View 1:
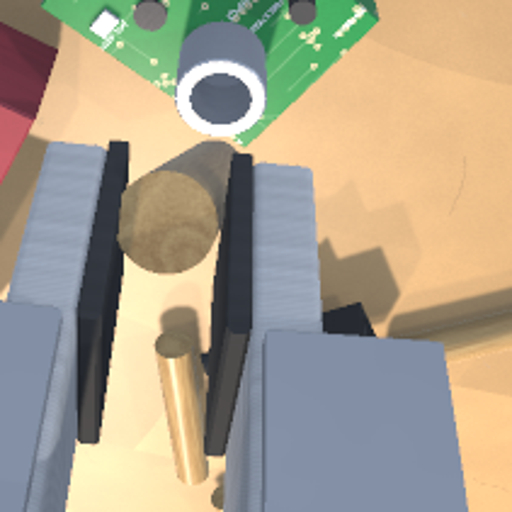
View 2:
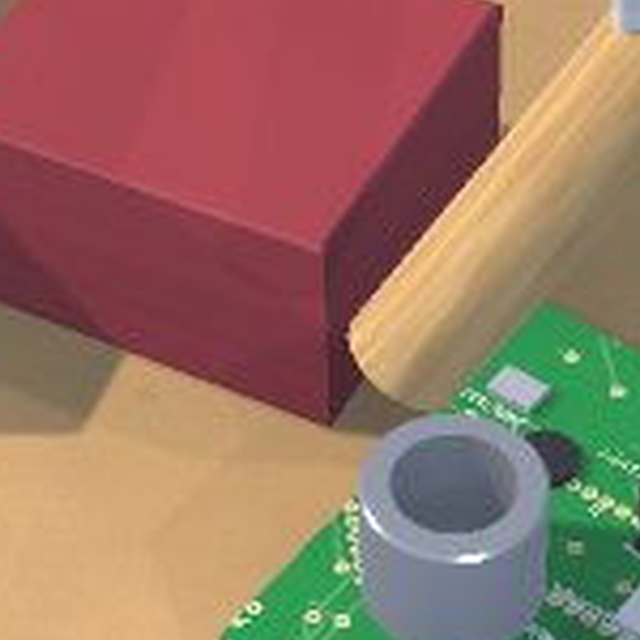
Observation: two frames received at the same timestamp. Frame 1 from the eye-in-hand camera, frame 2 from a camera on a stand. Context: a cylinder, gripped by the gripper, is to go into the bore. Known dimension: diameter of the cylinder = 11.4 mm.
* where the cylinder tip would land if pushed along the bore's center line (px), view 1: [216, 119]
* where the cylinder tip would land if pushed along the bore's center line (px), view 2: [403, 478]
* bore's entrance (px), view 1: [220, 99]
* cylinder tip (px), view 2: [403, 360]
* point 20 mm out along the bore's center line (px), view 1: [217, 162]

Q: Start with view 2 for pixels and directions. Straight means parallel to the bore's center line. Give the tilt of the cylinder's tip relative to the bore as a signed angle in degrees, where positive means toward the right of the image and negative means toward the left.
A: -33°

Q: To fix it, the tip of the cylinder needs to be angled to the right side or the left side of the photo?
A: It needs to be angled to the right side.
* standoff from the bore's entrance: 16.5 mm

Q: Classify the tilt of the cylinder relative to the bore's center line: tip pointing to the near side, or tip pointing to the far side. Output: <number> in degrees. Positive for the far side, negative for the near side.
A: -6

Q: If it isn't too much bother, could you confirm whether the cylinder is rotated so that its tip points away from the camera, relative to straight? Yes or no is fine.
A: No
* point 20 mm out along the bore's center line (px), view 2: [455, 338]

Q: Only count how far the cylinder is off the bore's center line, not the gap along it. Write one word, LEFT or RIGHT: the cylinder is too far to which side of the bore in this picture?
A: LEFT

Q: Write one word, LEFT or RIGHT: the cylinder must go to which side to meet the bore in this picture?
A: RIGHT
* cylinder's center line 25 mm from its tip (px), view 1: [201, 184]
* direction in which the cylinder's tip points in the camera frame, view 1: [0.10, -0.05, 0.99]
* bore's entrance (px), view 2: [453, 483]
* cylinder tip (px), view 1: [213, 171]
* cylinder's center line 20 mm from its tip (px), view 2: [529, 213]

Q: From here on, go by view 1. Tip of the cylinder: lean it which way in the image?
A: Left

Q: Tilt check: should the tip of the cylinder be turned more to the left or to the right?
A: left
